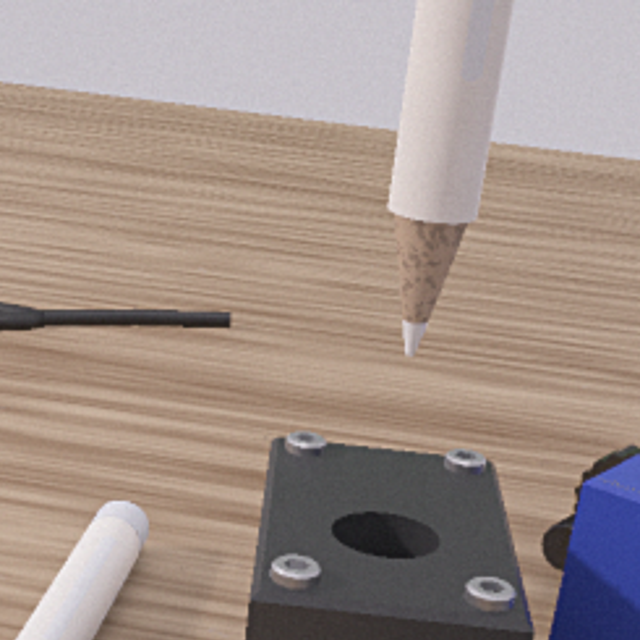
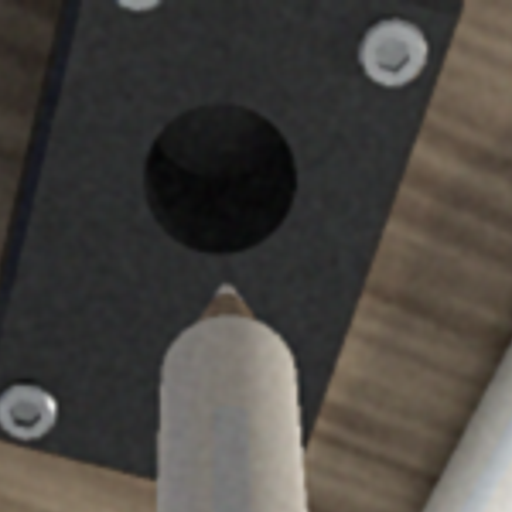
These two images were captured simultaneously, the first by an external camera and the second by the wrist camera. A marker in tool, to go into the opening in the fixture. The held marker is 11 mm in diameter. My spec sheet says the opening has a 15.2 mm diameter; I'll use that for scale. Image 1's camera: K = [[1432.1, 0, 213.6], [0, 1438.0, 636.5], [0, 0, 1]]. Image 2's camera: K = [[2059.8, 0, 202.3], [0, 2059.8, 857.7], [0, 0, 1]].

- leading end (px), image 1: (409, 354)
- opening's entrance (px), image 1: (385, 534)
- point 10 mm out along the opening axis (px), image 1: (396, 467)
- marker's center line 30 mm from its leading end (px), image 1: (448, 112)
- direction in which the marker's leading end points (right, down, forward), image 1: [-0.09, 0.87, 0.49]
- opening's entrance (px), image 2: (220, 180)
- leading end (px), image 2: (226, 290)
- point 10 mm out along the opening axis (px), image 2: (220, 219)
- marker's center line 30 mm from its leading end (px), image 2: (229, 445)
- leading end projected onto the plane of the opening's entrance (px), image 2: (224, 183)
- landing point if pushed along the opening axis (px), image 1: (382, 533)
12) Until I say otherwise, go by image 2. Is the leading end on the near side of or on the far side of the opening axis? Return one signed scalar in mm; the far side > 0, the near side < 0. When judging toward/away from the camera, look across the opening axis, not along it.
0.3
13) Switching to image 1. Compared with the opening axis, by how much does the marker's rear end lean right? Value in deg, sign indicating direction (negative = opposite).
0
